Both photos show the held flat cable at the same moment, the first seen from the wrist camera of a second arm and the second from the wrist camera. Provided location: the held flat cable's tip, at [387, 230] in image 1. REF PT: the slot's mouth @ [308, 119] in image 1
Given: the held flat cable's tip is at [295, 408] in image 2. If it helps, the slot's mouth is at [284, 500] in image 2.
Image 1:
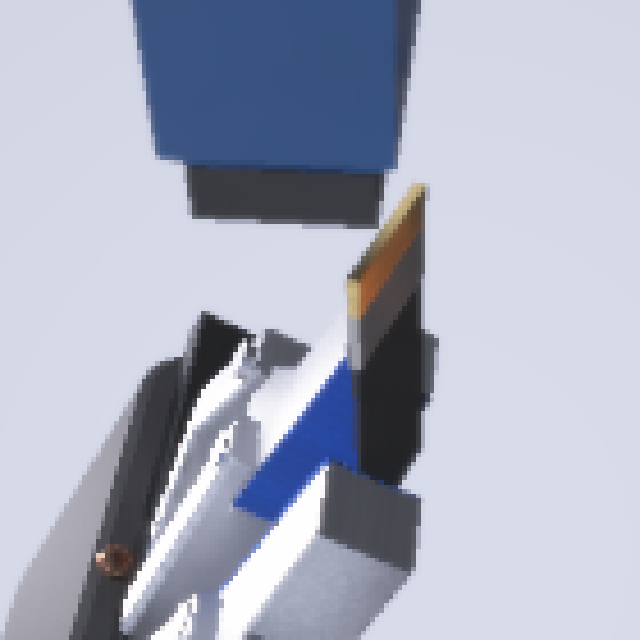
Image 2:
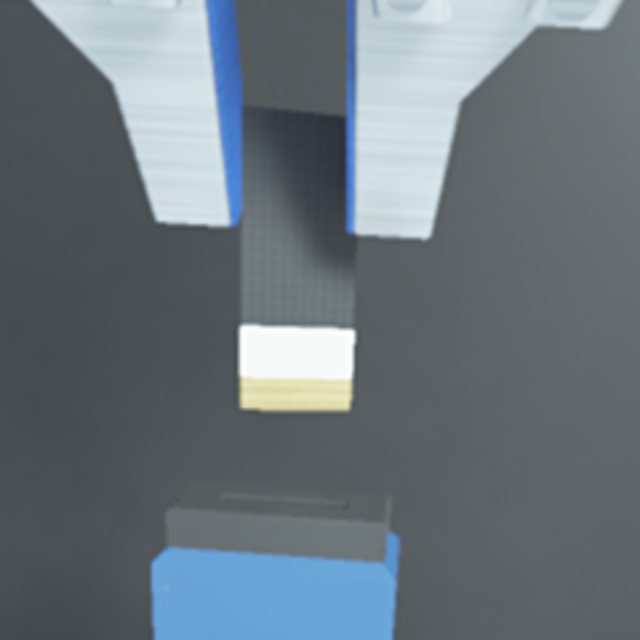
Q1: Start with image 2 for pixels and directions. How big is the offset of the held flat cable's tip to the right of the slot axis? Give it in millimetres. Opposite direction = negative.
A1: +1.1

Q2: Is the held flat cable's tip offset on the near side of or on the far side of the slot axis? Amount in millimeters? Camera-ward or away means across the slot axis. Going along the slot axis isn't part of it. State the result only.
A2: 6.0 mm to the far side

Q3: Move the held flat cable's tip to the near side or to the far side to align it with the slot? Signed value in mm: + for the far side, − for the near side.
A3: -6.0

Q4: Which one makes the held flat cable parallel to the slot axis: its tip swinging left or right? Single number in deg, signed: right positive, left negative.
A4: 0

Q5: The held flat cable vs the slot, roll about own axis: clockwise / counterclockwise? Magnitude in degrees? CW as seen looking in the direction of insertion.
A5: 19° counterclockwise

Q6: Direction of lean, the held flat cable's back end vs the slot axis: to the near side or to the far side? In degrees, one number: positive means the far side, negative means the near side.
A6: 0

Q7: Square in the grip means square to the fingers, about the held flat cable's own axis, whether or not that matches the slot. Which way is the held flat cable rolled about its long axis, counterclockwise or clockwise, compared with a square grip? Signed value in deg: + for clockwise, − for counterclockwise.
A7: -19
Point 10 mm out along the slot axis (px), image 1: [314, 221]
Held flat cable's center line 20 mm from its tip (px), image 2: [299, 242]
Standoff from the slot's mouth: 10.8 mm
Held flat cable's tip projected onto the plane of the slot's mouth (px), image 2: [293, 488]
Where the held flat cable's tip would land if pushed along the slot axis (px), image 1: [385, 121]

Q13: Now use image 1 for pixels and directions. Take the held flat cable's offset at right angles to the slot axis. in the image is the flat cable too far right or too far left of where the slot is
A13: too far right
